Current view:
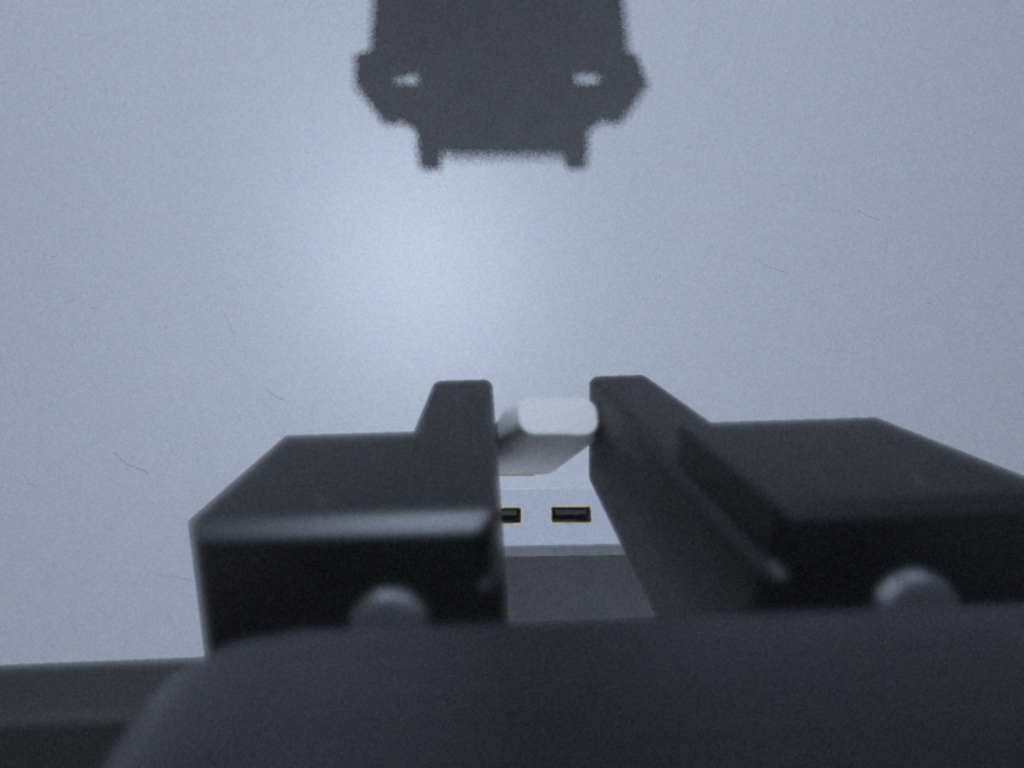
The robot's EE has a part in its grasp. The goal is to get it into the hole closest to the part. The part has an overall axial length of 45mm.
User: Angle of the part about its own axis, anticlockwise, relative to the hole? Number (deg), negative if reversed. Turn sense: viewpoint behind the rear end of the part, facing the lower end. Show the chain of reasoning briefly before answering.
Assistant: Across its lower end, its midline runs from (508, 457) to (509, 476)
Matched to the hole, that would run from (509, 457) to (509, 476)
So it's rolled about 1° anticlockwise
Final answer: 1
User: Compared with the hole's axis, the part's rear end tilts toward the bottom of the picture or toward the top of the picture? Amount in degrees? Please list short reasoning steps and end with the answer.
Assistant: Lower end at (509, 467)
30 mm back along its center line: (538, 436)
If it were straight, that would be at (515, 433)
The difference has a component of 2.5 px toward the bottom of the picture
At about 4.9 px/mm, that's 2.5 / 4.9 = 0.5 mm
Its rear end leans asin(0.5 / 30) = 1° that way, so its lower end points toward the top of the picture
Final answer: Down, 1°
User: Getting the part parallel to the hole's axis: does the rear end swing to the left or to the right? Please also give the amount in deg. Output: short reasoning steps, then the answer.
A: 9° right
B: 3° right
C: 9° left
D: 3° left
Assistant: Lower end at (509, 467)
30 mm back along its center line: (538, 436)
If it were straight, that would be at (515, 433)
The difference has a component of 22.8 px to the right
At about 5.05 px/mm, that's 22.8 / 5.05 = 4.5 mm
Its rear end leans asin(4.5 / 30) = 9° that way, so its lower end points to the left
Final answer: C
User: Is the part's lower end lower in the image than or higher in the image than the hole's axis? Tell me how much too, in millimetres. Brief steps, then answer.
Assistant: Lower end at (509, 467), hole at (501, 515)
Gap along the axis ≈ 43.5 mm
Pushed straight in, it lands at (503, 498)
Its miss has a component of 17.6 px toward the top of the picture
Scale that way ≈ 3.28 px/mm
Offset = 17.6 / 3.28 = 5.4 mm
Final answer: Higher, 5.4 mm
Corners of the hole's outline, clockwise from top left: (481, 508), (520, 507), (521, 523), (481, 523)
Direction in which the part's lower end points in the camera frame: [-0.18, 0.34, 0.92]
